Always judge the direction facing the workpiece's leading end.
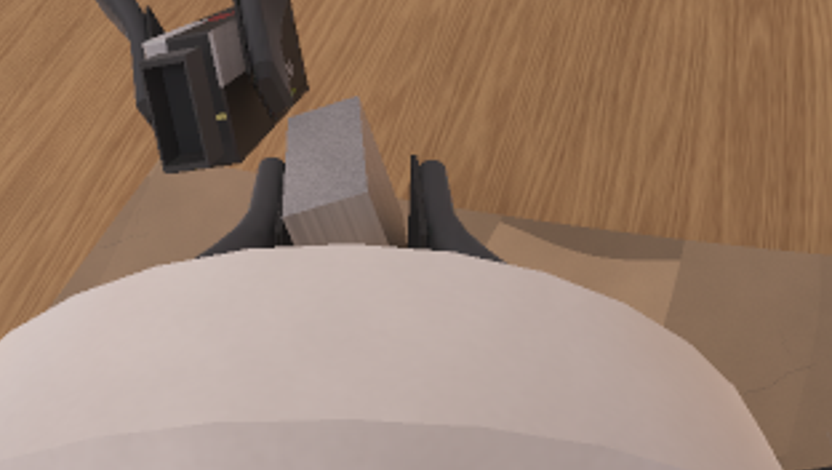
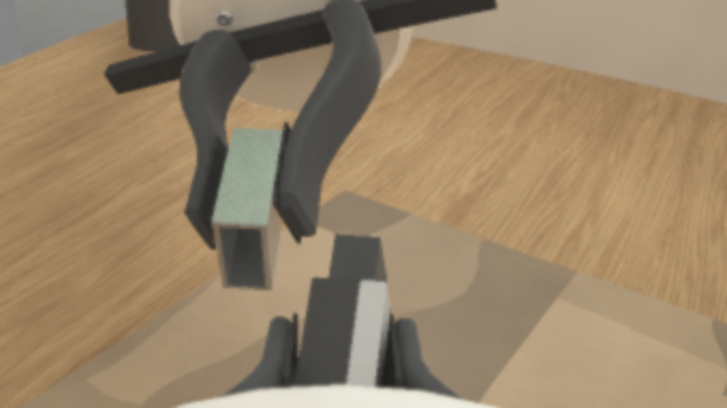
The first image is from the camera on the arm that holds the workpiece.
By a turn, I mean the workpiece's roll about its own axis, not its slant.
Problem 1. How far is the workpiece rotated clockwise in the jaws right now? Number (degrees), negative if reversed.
+20
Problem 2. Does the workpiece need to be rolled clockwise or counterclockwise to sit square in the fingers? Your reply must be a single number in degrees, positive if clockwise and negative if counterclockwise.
-20
